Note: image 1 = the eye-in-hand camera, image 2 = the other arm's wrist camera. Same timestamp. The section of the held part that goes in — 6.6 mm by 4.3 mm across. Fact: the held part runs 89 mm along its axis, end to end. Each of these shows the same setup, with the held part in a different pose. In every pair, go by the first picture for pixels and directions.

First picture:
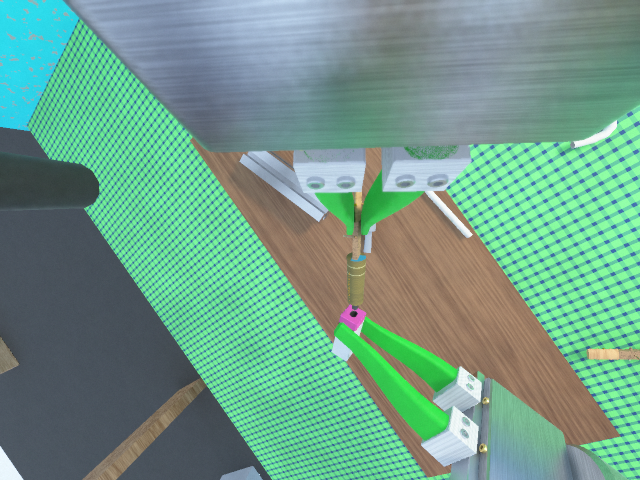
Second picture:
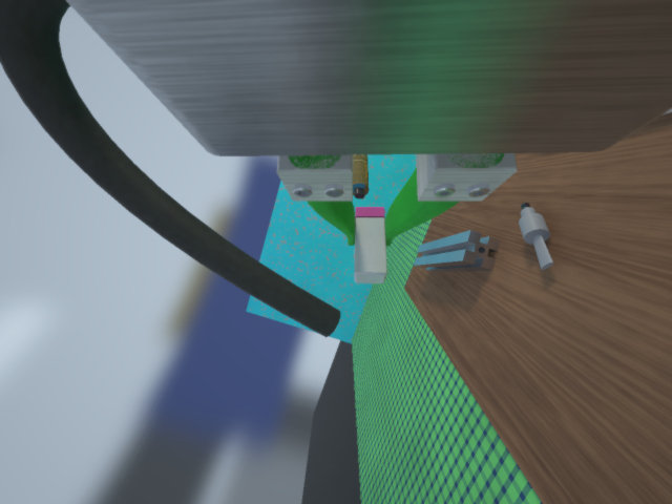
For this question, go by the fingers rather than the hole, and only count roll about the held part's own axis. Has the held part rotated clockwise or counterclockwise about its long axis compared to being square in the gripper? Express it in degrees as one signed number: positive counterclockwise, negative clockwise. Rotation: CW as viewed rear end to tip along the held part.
-15.3
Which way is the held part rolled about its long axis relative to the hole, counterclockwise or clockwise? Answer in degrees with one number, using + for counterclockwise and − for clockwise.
13.1

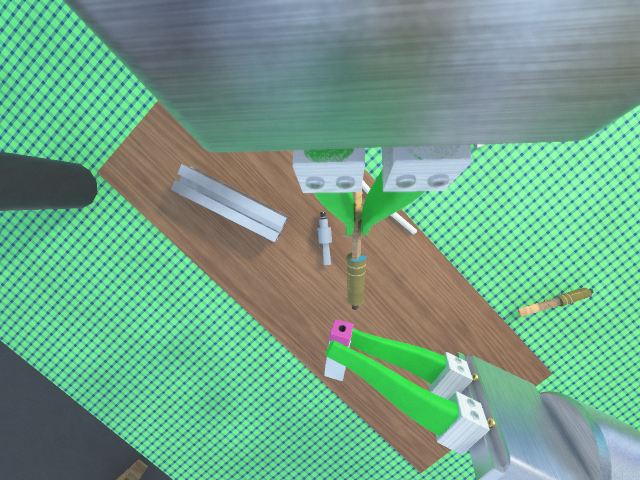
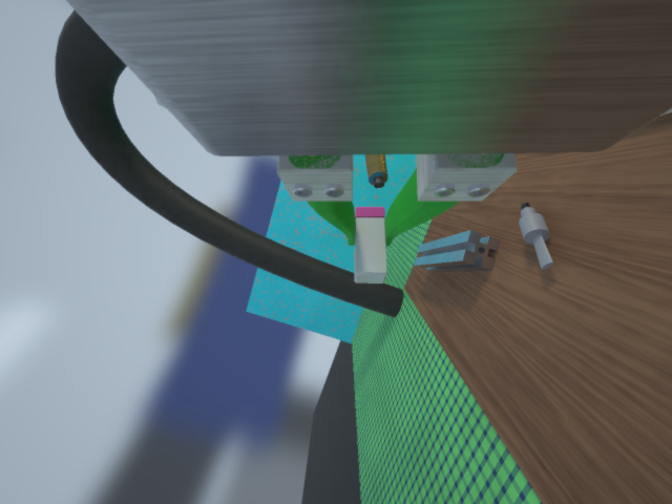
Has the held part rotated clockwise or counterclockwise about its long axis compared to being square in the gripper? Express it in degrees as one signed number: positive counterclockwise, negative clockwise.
-18.0
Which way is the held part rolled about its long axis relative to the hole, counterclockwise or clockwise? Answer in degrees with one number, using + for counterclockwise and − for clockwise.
-7.6

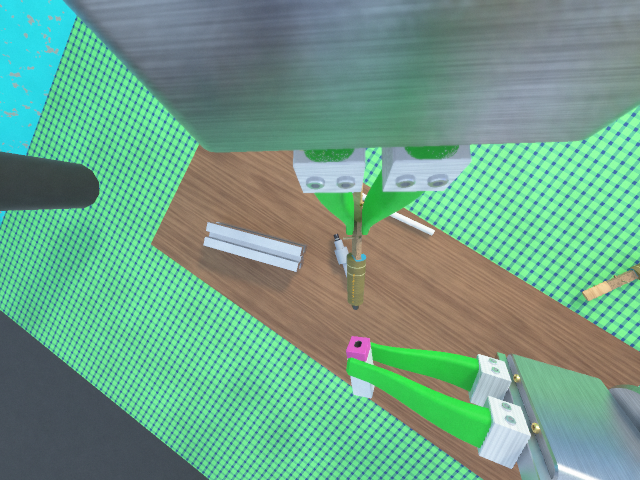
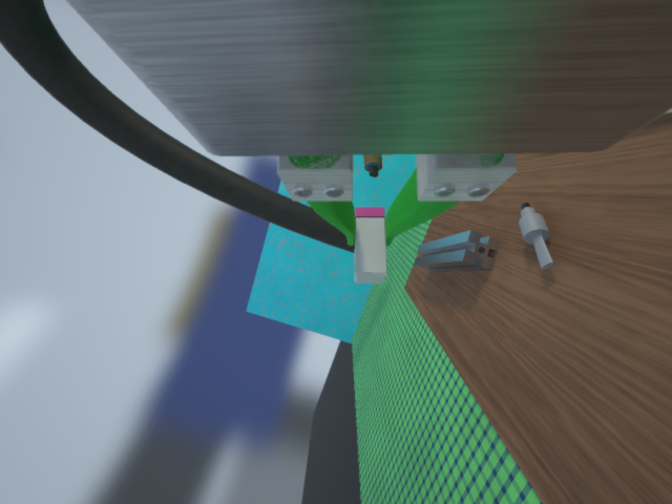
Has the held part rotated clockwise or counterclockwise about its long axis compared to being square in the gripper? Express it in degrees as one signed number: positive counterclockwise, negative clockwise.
16.1
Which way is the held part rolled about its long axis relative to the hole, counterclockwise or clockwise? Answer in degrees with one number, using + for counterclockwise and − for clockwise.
32.5
